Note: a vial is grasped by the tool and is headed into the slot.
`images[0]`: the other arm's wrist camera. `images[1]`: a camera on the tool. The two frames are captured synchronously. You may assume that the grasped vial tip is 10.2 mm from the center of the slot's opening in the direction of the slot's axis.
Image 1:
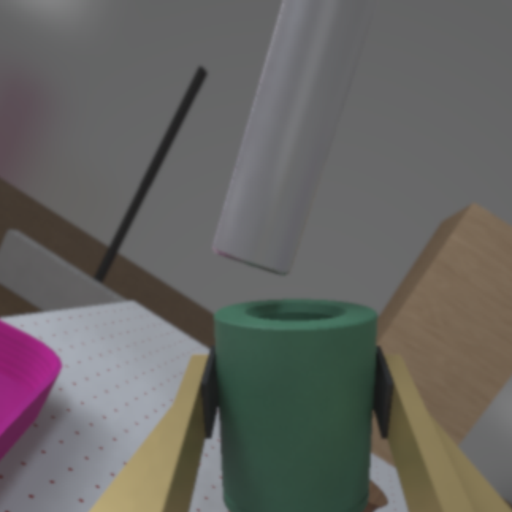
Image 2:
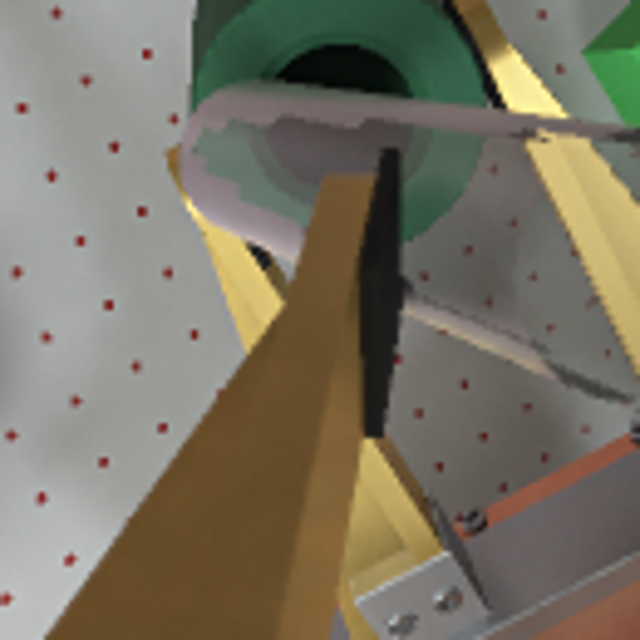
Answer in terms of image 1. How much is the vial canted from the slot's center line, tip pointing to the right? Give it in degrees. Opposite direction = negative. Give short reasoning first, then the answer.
Tip at (250, 264)
50 mm back along its center line: (322, 29)
If it were straight, that would be at (243, 9)
The difference has a component of 78.6 px to the right
At about 4.9 px/mm, that's 78.6 / 4.9 = 16.0 mm
Its tail end leans asin(16.0 / 50) = 19° that way, so its tip points to the left
Answer: -19

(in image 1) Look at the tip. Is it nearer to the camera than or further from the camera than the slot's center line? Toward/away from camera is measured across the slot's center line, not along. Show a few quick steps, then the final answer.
Image 1: tip at (250, 264), slot at (295, 311)
Image 2: tip at (254, 158), slot at (341, 122)
Let g be the gap along the axis, d the offset away from image 1's camera, and s the offset to the right in image 1
s ≈ -10.2 mm
In image 1 it looks 10.7 mm out along the axis: 0.98 g + 0.17 d + 0.01 s = 10.7
In image 2 it looks 1.4 mm out along the axis: 0.28 g - 0.93 d - 0.23 s = 1.4
Solving: g = 10.3 mm, d = 4.1 mm
Answer: further

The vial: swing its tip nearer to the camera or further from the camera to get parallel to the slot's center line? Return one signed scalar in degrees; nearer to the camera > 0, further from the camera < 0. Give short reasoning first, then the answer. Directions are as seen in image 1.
If it were straight, the vial would be seen about 85° from end-on
It's seen about 88° from end-on
Its tail end leans 88 - 85 = 3° further from the camera, so its tip points nearer to the camera
Answer: -3

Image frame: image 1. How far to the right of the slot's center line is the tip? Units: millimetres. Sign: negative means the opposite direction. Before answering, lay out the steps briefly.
Tip at (250, 264), slot at (295, 311)
Gap along the axis ≈ 10.2 mm
Pushed straight in, it lands at (251, 308)
Its miss has a component of 44.1 px to the left
Scale that way ≈ 4.32 px/mm
Offset = 44.1 / 4.32 = 10.2 mm
Answer: -10.2
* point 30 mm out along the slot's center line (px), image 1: (295, 169)
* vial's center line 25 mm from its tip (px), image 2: (321, 177)
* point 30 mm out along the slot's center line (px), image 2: (362, 198)
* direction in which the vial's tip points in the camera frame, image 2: [-0.44, -0.13, 0.89]
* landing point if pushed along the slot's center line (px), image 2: (252, 133)
